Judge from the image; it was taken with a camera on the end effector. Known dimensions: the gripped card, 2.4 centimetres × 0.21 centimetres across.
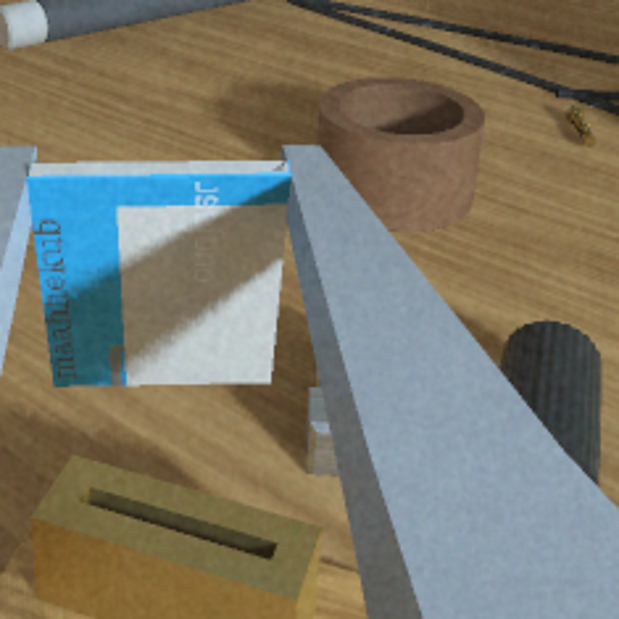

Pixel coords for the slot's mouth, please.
(176, 521)

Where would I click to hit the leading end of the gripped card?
(162, 377)

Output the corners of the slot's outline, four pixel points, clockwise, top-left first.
(88, 486), (278, 543), (271, 560), (78, 501)

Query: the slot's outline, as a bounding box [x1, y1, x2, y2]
[78, 486, 278, 560]

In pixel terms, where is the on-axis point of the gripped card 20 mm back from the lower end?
(160, 256)

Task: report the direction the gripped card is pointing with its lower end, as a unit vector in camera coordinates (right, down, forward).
[-0.01, 0.76, 0.64]

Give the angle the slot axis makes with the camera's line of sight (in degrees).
44

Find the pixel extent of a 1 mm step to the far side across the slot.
6.5

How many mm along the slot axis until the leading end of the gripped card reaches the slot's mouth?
20.9 mm

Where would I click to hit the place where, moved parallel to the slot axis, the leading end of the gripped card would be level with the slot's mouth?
(162, 518)

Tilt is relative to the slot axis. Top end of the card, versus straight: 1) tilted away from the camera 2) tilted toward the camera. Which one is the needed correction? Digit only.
1

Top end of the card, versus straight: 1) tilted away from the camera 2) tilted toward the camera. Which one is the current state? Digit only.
2

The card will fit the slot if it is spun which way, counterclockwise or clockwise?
clockwise

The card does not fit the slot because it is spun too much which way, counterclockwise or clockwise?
counterclockwise
